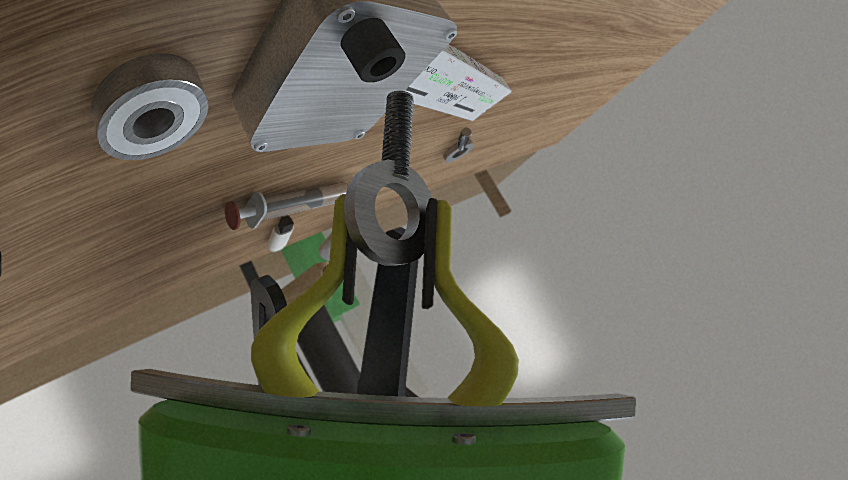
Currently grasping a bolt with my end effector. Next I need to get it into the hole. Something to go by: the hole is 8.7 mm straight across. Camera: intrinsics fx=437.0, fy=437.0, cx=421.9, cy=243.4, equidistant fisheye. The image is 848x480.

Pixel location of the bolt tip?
(400, 97)

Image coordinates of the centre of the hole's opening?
(383, 66)

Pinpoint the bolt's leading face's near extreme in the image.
(397, 90)

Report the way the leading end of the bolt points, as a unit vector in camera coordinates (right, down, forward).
[0.04, -0.98, 0.21]

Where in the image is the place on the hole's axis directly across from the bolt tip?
(400, 93)

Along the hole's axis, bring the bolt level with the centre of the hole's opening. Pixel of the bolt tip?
(383, 70)

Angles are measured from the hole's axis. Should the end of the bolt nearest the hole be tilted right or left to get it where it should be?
left

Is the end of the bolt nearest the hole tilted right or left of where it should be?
right

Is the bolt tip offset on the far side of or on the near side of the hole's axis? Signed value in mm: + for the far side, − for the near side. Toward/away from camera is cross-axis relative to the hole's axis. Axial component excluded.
2

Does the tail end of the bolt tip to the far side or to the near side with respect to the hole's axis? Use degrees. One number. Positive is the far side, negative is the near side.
-12
